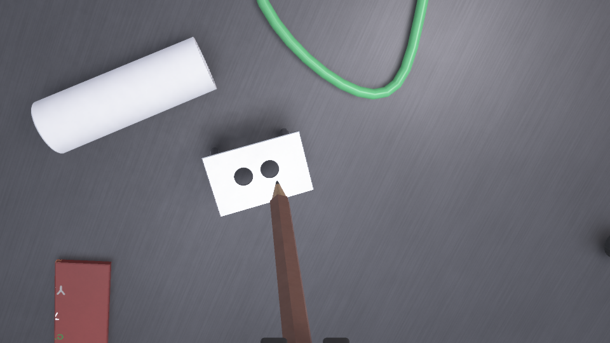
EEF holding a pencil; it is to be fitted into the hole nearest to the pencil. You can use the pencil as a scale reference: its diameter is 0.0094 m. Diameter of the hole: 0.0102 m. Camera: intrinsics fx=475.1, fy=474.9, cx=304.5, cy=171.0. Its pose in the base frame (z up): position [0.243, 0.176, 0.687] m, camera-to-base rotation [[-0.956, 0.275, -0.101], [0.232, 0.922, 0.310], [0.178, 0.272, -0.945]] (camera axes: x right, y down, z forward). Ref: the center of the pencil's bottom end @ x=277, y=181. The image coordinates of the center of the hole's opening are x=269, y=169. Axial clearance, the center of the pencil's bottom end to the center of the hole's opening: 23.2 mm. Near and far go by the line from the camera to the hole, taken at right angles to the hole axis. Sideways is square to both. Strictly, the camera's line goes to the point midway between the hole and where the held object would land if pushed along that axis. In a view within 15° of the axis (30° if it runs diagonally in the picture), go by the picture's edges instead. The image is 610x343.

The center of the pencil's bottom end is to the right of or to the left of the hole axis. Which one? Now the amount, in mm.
1.1 mm right
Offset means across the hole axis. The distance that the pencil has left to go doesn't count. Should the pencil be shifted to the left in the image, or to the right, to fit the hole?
It should be shifted to the left.
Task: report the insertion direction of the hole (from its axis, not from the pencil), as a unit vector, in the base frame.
[0.00, 0.00, -1.00]
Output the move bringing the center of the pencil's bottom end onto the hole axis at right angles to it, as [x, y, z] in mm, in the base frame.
[1.1, -0.1, 0.0]
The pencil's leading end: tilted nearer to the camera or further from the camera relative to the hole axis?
nearer
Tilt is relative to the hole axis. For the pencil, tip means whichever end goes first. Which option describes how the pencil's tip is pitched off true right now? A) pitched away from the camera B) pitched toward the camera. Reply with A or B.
B
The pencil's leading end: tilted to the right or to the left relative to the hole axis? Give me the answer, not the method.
right
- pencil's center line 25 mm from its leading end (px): x=280, y=208
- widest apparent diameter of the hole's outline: 19 px
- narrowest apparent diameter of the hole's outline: 18 px
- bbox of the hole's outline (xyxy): [260, 160, 279, 178]
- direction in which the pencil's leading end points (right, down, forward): [-0.11, -0.46, 0.88]
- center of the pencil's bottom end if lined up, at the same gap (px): x=274, y=181
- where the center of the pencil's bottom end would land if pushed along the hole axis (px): x=271, y=168
